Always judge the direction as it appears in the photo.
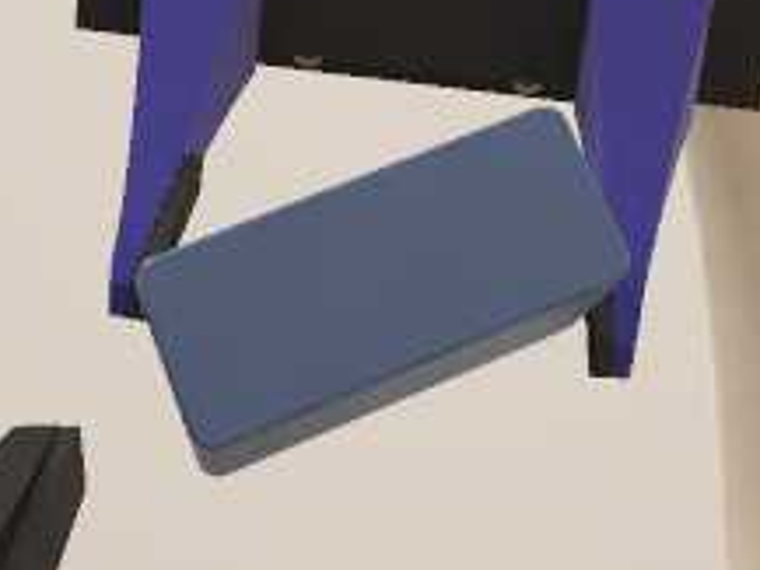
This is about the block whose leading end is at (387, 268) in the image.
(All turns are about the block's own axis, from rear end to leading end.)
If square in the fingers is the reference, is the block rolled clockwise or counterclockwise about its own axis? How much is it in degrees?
30° counterclockwise
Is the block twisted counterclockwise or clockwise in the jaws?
Counterclockwise
